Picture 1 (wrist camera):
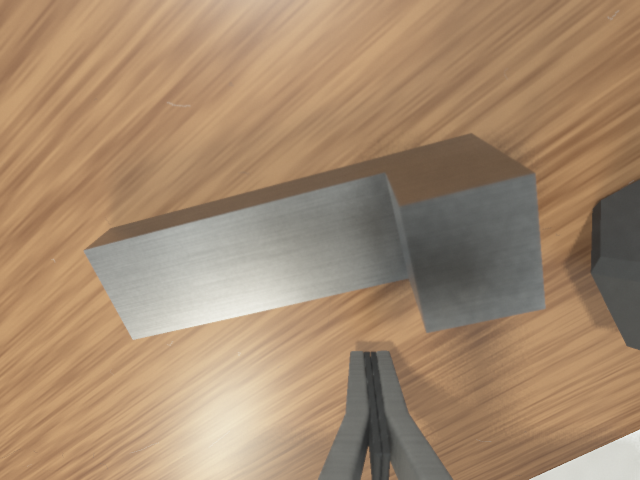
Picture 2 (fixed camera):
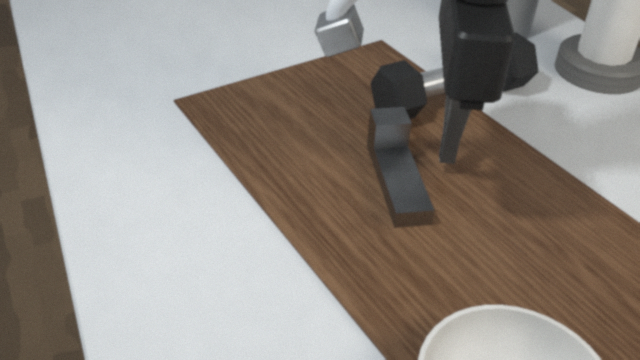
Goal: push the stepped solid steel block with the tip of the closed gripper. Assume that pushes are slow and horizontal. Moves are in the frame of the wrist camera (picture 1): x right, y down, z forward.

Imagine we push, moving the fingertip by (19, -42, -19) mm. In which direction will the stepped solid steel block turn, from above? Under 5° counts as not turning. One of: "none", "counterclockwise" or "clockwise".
counterclockwise
